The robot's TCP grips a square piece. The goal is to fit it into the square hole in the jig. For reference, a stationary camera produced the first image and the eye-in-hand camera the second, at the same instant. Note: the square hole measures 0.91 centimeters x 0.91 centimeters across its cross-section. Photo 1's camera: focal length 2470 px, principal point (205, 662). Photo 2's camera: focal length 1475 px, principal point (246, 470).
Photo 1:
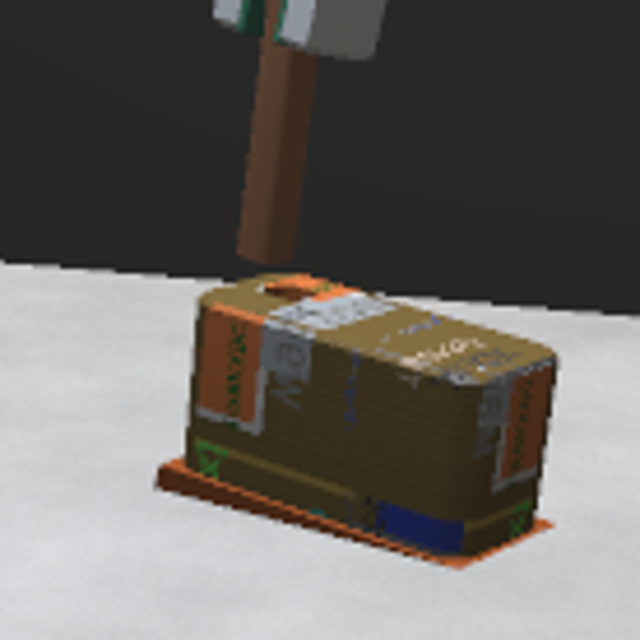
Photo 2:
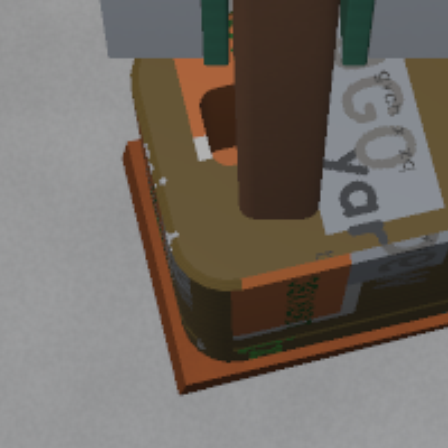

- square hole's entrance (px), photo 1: (289, 292)
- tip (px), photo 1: (264, 257)
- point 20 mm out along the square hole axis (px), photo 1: (300, 188)
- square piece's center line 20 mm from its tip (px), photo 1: (277, 149)
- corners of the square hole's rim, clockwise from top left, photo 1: (256, 291), (284, 283), (323, 294), (294, 302)
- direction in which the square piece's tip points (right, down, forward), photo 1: [-0.11, 0.92, 0.38]
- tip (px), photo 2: (279, 181)
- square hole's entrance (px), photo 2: (245, 121)
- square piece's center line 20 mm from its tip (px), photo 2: (281, 91)
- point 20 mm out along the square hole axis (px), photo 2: (245, 39)
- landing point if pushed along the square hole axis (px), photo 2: (277, 210)
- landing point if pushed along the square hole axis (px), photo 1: (260, 303)

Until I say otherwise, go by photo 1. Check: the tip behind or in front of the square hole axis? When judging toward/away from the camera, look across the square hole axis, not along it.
in front

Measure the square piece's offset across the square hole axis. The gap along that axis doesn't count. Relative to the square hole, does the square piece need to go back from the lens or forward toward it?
Back from the lens, 9.2 mm.

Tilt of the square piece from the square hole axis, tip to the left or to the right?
left

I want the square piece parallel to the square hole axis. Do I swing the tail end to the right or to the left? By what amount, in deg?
2° left

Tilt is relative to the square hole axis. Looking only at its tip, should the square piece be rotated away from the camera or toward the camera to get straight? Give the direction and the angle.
Away from the camera, 2°

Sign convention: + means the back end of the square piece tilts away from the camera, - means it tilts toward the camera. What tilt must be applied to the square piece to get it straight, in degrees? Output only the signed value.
-2

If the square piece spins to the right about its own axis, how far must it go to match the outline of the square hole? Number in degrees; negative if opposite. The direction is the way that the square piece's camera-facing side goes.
14

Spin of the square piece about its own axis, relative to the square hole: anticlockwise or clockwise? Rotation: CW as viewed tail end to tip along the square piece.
clockwise

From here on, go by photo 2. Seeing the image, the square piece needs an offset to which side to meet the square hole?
The left
